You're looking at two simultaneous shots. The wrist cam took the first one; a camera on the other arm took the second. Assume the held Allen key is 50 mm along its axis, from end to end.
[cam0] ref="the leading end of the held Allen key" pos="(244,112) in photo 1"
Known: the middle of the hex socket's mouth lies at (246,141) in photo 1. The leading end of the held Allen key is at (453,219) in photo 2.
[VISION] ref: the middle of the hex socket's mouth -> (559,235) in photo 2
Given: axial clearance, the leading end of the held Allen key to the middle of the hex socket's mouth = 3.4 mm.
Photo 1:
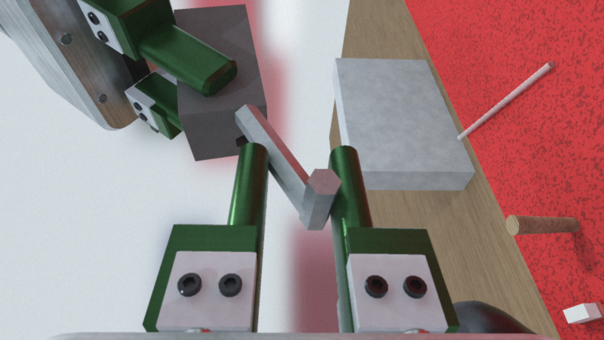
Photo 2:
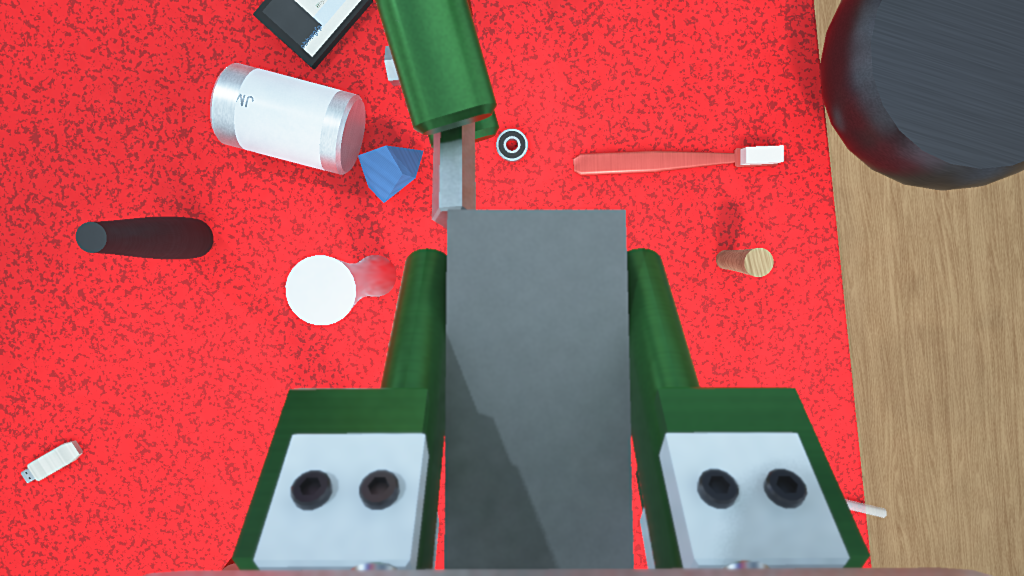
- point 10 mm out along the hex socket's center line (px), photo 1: (250,161)
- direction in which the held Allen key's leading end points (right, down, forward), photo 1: [-0.54, -0.72, 0.44]
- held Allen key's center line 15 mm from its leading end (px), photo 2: (454,161)
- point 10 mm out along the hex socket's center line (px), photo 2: (558,187)
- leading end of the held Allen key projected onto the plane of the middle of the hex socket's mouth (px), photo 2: (453,235)
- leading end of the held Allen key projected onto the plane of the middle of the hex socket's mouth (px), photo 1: (243,105)

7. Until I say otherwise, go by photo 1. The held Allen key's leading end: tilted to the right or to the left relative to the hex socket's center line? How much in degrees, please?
20° left

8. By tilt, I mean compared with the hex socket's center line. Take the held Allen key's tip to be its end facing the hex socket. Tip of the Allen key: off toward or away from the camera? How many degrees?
Away, 2°

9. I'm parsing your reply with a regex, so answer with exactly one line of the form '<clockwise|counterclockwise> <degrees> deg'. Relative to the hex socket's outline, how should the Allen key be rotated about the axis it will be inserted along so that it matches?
counterclockwise 5 deg

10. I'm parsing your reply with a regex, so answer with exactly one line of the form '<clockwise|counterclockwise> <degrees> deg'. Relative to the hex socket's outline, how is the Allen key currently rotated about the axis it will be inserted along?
clockwise 5 deg

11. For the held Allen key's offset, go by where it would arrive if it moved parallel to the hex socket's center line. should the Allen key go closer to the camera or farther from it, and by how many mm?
farther from the camera, 22 mm
